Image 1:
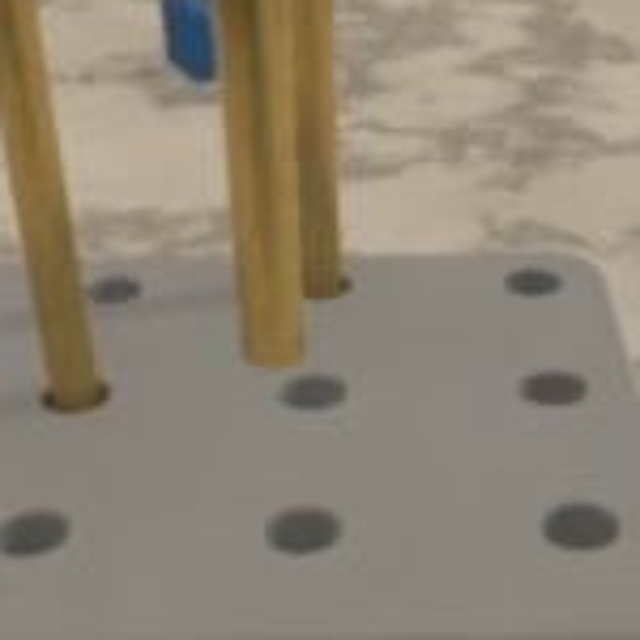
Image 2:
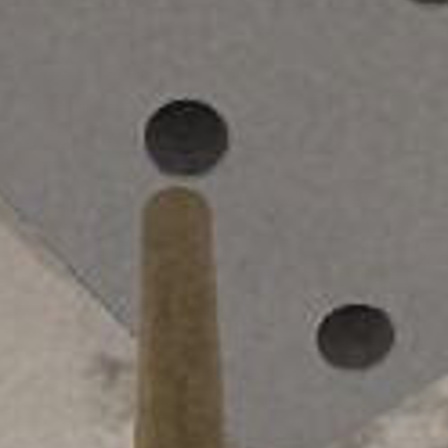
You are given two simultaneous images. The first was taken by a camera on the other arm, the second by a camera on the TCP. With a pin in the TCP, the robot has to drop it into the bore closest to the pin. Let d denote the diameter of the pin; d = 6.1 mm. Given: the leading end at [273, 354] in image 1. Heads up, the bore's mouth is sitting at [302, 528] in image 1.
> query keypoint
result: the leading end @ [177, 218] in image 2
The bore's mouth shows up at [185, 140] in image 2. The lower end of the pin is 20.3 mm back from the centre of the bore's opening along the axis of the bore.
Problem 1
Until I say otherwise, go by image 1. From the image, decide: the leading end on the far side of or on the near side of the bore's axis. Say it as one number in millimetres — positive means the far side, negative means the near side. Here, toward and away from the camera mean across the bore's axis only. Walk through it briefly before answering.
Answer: Image 1: leading end at [273, 354], bore at [302, 528]
Image 2: leading end at [177, 218], bore at [185, 140]
Let g be the gap along the axis, d the offset away from image 1's camera, and s the offset to the right in image 1
s ≈ -1.8 mm
In image 1 it looks 16.8 mm out along the axis: 0.82 g + 0.57 d = 16.8
In image 2 it looks 6.7 mm out along the axis: 0.4 g - 0.6 d + 0.69 s = 6.7
Solving: g = 20.3 mm, d = 0.3 mm
Final answer: 0.3
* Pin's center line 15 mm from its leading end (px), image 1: [263, 199]
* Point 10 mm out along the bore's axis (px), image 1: [297, 447]
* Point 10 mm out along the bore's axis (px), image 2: [187, 183]
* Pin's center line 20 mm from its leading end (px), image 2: [178, 341]
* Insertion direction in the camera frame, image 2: [-0.03, -0.48, 0.88]
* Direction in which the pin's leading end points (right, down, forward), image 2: [-0.03, -0.48, 0.88]
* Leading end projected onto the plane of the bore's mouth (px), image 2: [175, 125]
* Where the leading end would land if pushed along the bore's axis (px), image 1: [285, 528]
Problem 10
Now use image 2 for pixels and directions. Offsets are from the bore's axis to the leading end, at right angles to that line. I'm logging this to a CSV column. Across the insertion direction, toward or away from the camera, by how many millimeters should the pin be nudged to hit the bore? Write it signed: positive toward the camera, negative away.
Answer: -1.5
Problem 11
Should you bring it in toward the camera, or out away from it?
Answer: Out away from it
